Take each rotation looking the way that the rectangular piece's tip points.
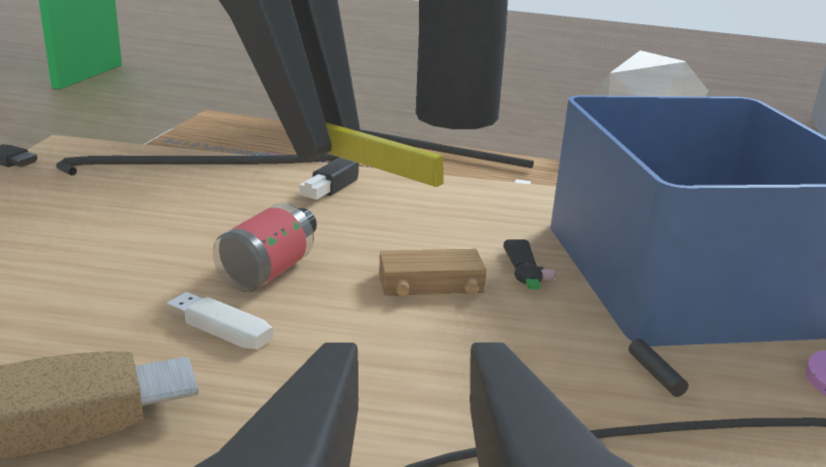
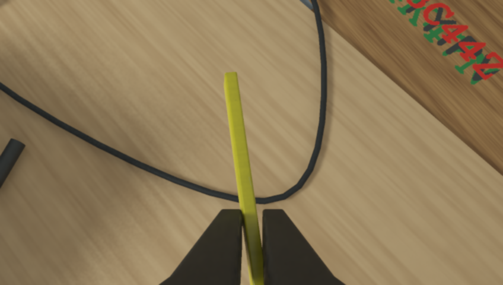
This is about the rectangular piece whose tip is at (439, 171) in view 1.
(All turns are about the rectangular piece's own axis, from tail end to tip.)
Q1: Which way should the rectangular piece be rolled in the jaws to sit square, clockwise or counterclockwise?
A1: counterclockwise
